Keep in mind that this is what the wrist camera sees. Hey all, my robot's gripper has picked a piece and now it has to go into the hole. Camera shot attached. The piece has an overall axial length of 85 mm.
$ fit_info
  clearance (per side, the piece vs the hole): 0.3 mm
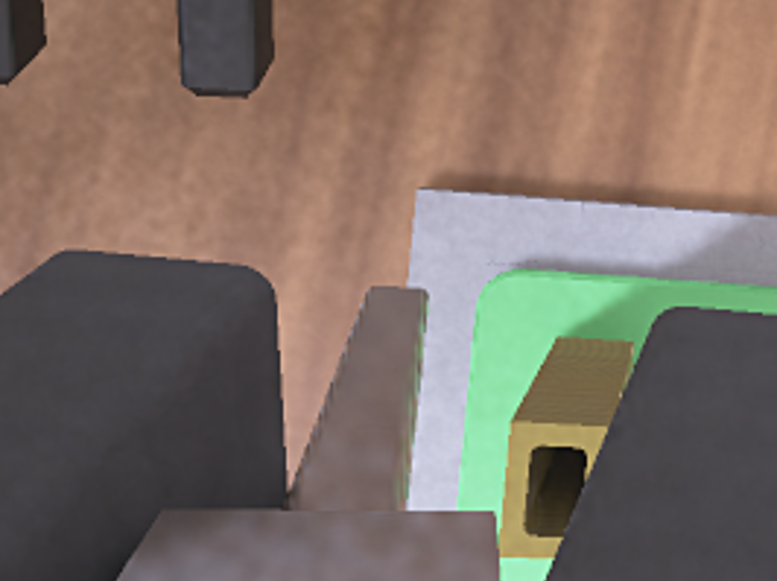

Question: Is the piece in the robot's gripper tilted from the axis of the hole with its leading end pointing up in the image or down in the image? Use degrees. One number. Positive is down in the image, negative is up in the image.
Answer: -1

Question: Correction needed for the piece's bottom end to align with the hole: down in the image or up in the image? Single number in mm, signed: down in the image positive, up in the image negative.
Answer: 17

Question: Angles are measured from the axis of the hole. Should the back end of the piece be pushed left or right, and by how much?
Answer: Left, 9°

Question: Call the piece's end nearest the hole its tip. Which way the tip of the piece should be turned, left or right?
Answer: It should be turned to the right.

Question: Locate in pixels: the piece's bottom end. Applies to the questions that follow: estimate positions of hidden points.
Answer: [393, 337]

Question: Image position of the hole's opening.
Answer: [555, 491]

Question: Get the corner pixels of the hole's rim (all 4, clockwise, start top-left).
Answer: [531, 445], [588, 448], [579, 538], [522, 535]

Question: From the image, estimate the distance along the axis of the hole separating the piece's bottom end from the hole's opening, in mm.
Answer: 21

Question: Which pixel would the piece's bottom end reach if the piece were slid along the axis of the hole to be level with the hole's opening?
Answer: [443, 294]

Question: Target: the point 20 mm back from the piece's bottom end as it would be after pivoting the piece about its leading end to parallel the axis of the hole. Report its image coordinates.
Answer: [322, 397]
